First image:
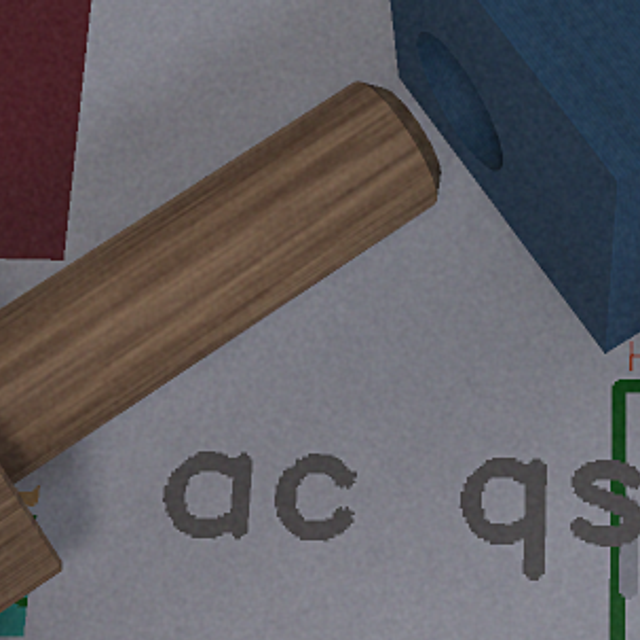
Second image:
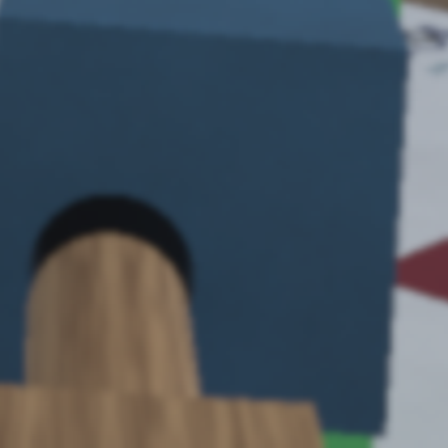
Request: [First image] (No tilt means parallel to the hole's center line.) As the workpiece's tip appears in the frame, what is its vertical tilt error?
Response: Tip tilted up
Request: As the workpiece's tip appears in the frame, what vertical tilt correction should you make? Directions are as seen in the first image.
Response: Tip tilted down
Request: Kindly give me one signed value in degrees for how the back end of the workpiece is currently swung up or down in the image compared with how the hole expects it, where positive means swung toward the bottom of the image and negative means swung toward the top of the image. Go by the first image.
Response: +3°
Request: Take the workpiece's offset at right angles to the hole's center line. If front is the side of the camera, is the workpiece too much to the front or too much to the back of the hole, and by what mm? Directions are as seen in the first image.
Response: Too much to the back, 0.7 mm.
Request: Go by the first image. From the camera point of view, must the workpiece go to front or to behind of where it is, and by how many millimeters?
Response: To front, 0.7 mm
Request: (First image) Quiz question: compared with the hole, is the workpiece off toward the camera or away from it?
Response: Away from it
